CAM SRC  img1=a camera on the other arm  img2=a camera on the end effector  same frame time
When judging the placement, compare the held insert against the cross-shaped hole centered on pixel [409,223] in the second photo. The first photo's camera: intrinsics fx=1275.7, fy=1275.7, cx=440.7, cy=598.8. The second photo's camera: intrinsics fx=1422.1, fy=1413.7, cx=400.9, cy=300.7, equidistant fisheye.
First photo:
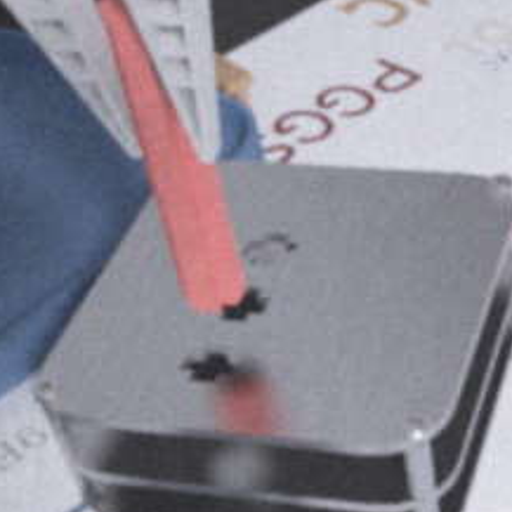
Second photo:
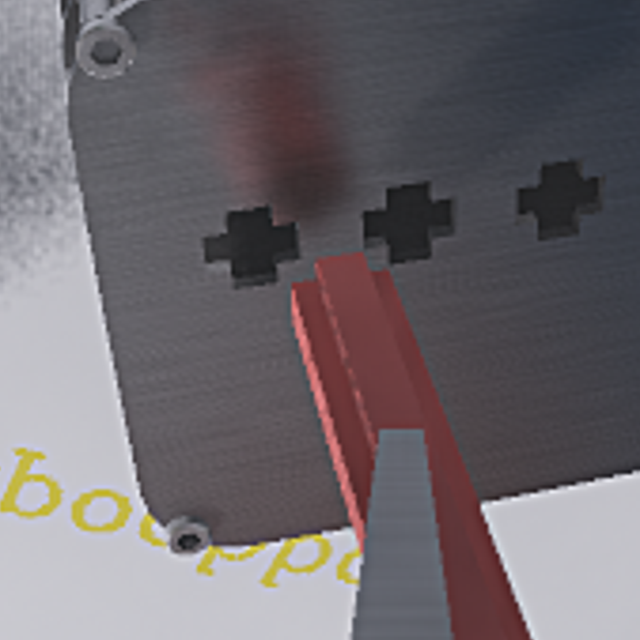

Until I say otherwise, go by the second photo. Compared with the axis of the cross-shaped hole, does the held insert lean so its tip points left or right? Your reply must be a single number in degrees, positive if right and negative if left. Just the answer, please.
0
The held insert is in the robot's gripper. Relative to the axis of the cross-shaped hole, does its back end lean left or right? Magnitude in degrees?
0 deg
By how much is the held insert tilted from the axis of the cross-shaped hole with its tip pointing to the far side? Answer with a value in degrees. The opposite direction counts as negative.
0
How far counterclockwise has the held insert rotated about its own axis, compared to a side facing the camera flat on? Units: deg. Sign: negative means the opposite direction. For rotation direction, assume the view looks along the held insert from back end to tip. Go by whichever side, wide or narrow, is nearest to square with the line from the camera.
-13
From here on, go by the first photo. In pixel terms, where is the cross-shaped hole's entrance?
[241, 303]
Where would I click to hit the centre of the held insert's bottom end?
[215, 293]
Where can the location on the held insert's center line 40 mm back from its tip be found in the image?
[166, 113]
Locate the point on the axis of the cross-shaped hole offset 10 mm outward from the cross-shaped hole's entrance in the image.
[231, 265]
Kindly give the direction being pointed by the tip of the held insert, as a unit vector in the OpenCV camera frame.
[0.08, 0.63, 0.77]
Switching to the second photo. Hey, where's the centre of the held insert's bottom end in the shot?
[340, 294]
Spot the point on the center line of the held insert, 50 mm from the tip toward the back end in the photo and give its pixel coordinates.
[450, 618]
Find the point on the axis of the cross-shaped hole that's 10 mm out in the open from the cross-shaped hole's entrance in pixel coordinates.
[429, 270]
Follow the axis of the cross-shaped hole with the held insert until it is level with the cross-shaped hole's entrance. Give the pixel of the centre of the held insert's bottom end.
[322, 241]
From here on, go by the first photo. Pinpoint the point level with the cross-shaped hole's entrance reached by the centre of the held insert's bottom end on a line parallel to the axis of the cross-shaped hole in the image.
[227, 336]
